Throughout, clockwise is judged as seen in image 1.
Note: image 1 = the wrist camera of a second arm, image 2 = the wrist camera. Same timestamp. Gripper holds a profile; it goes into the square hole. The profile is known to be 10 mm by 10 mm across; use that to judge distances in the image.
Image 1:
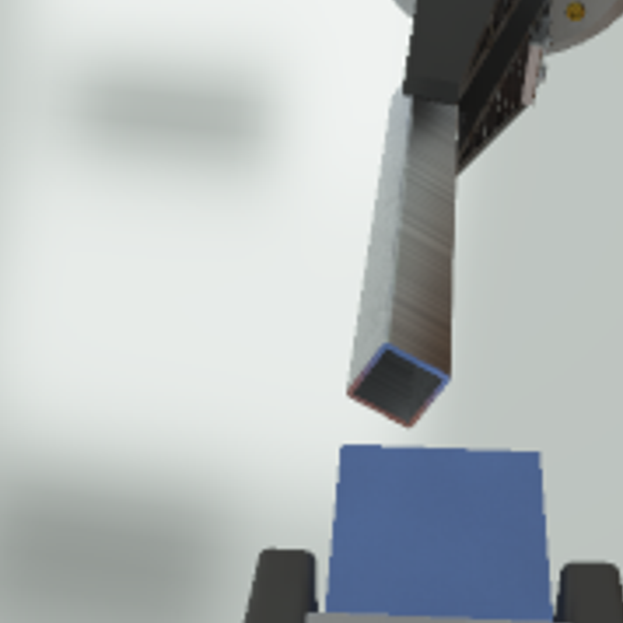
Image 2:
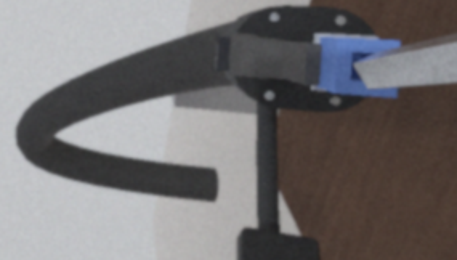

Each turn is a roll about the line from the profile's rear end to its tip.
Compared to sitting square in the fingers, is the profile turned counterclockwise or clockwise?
clockwise
